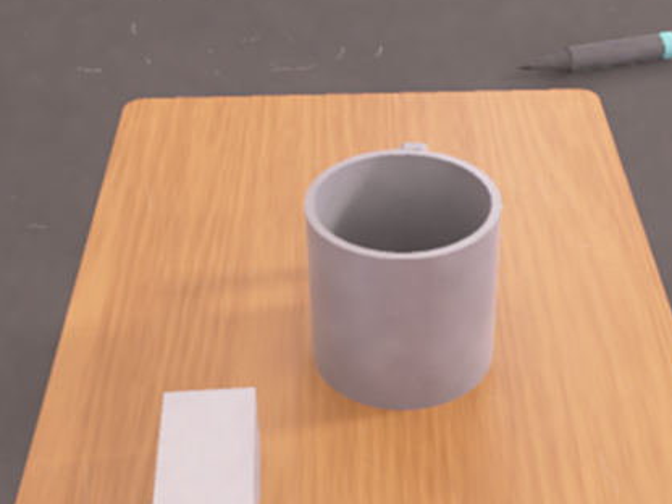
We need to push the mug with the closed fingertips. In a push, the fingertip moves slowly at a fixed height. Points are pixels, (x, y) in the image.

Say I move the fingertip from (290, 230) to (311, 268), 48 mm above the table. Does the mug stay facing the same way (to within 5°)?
No
